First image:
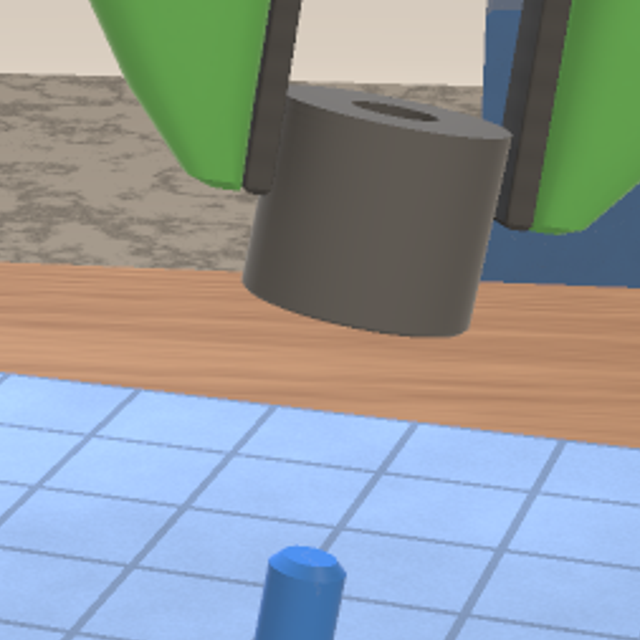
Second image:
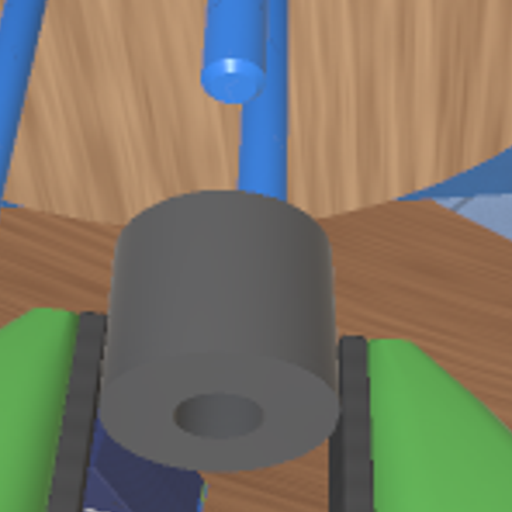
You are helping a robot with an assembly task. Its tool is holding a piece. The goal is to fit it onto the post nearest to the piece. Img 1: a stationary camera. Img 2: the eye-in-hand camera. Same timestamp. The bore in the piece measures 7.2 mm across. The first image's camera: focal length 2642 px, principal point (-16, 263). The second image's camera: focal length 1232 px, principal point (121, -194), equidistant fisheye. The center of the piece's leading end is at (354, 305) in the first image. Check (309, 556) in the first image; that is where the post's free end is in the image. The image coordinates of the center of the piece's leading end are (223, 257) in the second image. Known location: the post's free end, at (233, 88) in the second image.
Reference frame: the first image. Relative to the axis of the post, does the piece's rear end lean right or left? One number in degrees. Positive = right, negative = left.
1
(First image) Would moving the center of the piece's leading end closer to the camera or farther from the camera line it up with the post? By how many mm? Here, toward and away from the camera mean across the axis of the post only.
Closer, 1.0 mm
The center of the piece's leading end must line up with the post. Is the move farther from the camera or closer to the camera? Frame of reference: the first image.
Closer
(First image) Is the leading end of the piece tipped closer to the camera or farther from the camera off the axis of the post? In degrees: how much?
Closer, 3°
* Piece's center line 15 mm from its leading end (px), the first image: (392, 128)
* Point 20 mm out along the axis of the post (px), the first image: (353, 329)
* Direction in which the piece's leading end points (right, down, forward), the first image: [-0.18, 0.96, 0.20]
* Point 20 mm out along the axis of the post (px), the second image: (223, 249)
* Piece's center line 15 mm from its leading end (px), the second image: (219, 402)
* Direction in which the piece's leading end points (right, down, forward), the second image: [0.07, -0.51, 0.86]
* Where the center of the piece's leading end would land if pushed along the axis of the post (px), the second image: (233, 81)
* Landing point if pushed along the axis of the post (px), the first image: (307, 551)
